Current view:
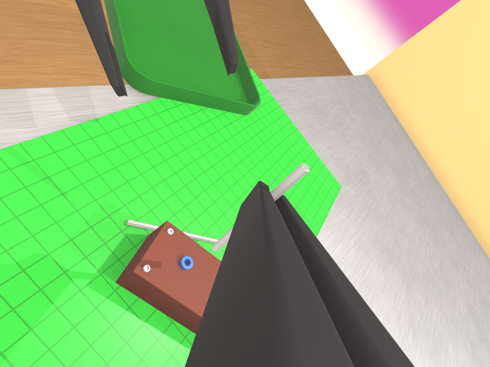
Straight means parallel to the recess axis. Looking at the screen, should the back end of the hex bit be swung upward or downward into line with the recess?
downward
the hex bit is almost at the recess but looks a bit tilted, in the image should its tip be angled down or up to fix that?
its tip should be angled up.
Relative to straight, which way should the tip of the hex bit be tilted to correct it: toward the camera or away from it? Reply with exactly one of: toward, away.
toward
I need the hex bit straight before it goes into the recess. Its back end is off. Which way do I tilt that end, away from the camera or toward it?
Away from the camera.
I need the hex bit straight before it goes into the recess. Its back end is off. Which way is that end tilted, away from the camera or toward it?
Toward the camera.
